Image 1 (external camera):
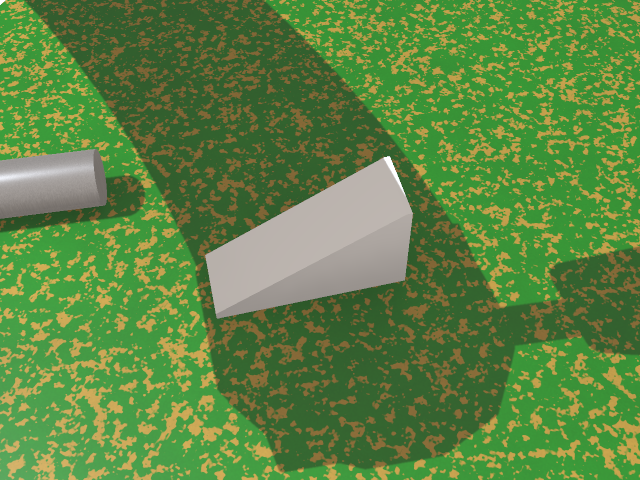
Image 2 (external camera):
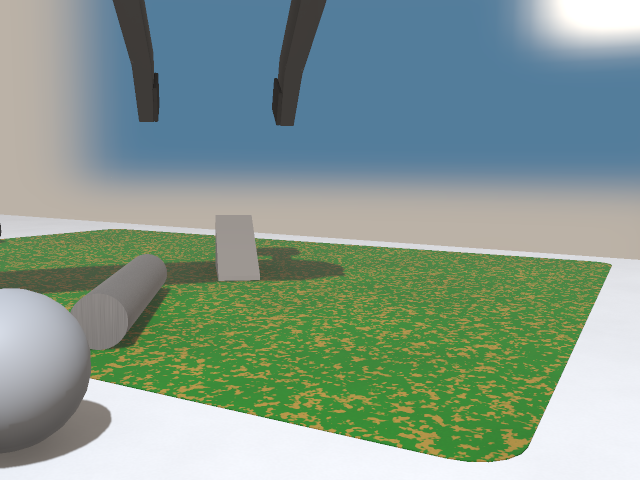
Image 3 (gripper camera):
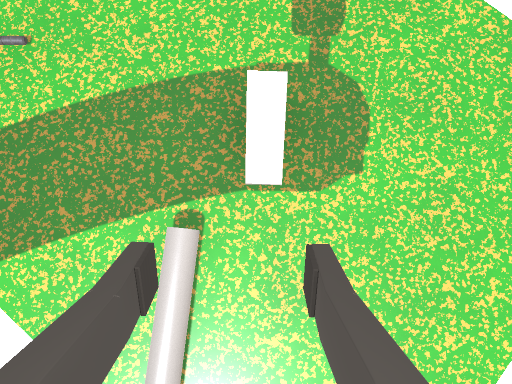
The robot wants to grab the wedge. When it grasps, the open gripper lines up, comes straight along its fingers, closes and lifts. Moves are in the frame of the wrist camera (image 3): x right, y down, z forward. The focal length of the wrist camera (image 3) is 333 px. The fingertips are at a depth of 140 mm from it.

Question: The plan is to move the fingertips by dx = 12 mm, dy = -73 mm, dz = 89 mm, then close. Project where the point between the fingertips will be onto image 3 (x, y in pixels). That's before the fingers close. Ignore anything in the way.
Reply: (258, 131)

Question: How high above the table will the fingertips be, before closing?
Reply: 24 mm

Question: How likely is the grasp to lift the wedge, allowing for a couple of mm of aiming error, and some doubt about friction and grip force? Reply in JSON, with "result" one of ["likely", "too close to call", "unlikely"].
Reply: {"result": "unlikely"}
